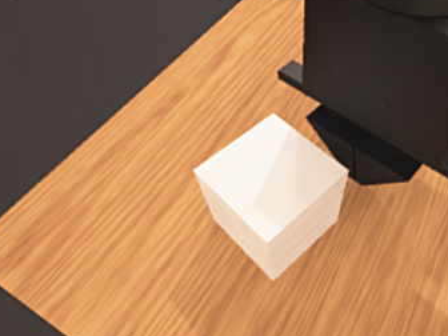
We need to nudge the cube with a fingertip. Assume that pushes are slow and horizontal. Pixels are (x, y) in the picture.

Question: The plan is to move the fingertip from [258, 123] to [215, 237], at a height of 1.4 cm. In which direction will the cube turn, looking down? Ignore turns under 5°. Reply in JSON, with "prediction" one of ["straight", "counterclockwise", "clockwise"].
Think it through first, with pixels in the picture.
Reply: In the picture, it goes mostly down.
The center of mass is at [273, 198]. Projected to the push's height, it's at [274, 207].
The push's line passes left of the center of mass.
Pushing down, left of the center of mass, turns it counterclockwise.
Answer: {"prediction": "counterclockwise"}
